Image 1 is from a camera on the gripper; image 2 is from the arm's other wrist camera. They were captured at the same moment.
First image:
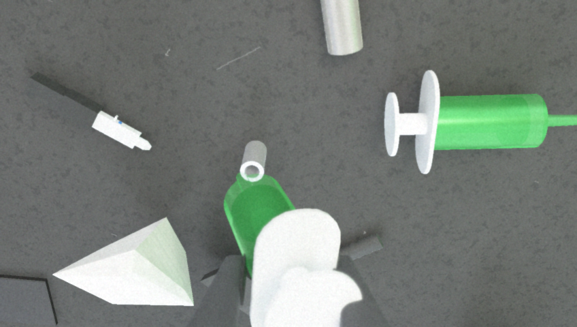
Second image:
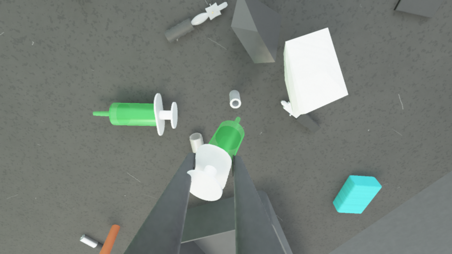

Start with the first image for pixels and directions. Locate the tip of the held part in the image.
(241, 176)

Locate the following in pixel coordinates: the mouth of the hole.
(252, 171)

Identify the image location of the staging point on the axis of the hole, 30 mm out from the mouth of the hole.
(244, 211)

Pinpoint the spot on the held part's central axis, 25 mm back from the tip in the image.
(257, 207)

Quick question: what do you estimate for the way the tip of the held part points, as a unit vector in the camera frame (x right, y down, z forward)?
[-0.32, -0.42, 0.85]

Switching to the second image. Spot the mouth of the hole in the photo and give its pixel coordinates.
(235, 103)

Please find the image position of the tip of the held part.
(238, 118)

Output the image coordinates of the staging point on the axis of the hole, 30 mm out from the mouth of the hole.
(237, 119)

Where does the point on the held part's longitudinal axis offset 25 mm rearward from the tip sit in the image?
(229, 134)

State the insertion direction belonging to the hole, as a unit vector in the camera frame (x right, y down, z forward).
[-0.02, -0.56, 0.83]

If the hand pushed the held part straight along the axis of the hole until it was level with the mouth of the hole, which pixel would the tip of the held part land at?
(237, 110)

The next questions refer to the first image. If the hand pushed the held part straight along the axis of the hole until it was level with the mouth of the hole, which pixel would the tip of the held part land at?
(245, 157)

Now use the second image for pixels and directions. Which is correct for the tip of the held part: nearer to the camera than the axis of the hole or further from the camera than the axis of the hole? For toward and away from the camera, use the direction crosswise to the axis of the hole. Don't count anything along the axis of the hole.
Further

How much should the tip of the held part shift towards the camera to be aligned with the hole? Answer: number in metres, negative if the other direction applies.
0.008

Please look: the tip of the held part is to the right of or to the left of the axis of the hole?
Right

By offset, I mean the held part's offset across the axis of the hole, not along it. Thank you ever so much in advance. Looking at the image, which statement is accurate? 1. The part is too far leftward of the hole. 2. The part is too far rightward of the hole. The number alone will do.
2

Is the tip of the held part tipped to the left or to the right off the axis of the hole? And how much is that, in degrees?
20.9 deg right

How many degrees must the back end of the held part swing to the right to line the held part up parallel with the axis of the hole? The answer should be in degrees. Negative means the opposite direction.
20.9

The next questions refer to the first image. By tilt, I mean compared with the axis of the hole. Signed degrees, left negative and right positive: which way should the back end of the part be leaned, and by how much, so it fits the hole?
-19.0°
